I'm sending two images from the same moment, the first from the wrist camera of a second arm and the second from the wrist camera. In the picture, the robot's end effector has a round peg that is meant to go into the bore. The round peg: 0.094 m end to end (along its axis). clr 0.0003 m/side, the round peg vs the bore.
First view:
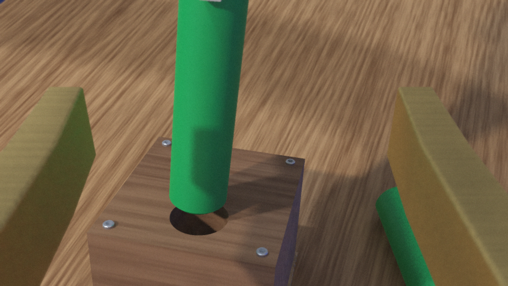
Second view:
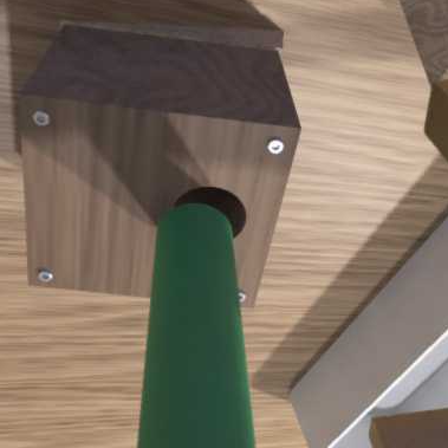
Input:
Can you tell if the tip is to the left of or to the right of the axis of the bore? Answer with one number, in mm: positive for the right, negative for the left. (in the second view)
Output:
-4

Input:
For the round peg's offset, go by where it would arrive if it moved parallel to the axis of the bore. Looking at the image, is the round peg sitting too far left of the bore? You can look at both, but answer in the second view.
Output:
Yes

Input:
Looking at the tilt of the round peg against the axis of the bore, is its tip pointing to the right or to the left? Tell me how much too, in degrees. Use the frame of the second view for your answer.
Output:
Left, 1°

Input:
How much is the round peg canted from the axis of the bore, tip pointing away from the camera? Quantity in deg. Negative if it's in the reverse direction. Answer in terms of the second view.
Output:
4

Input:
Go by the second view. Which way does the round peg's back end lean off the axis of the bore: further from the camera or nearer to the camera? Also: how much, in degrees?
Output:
Nearer, 4°

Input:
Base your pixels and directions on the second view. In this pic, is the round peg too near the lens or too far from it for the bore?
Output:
Too far

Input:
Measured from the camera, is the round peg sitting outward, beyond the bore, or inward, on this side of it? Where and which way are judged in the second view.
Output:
Outward
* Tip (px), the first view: (197, 200)
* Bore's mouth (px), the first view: (199, 216)
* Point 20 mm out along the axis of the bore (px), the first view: (199, 169)
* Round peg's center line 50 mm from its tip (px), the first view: (207, 73)
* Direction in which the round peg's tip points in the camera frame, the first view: [-0.11, 0.85, 0.52]
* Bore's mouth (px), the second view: (208, 217)
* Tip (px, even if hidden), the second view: (194, 231)
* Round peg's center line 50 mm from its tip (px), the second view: (195, 382)
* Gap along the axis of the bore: 4 mm
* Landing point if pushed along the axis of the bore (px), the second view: (194, 220)
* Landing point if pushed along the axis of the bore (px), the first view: (197, 210)
